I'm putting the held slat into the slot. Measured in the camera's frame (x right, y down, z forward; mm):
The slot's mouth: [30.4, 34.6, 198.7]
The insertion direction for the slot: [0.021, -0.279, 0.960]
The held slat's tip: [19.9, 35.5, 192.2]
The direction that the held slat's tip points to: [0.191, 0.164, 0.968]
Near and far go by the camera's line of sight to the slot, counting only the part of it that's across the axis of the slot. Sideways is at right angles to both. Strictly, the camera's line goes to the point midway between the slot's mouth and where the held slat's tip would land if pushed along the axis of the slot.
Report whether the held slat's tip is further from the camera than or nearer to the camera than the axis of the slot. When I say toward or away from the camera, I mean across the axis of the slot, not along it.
nearer

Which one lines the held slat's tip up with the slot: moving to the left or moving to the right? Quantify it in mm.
9.8 mm right

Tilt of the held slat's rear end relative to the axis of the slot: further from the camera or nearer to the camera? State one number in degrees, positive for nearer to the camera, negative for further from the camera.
27

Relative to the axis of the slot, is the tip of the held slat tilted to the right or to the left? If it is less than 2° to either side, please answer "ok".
right
